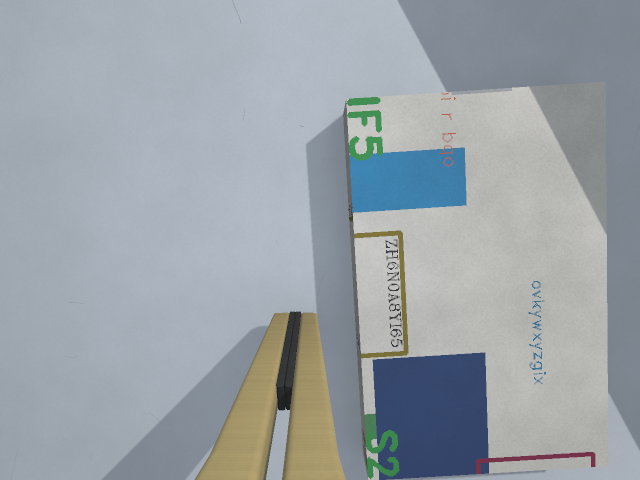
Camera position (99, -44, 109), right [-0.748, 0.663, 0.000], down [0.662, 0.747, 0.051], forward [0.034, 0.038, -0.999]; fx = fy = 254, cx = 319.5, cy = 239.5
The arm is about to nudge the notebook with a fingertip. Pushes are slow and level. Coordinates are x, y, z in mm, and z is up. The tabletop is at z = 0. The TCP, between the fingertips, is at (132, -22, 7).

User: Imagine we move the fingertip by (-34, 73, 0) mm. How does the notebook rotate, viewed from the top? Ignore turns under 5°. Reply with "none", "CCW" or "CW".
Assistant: CCW
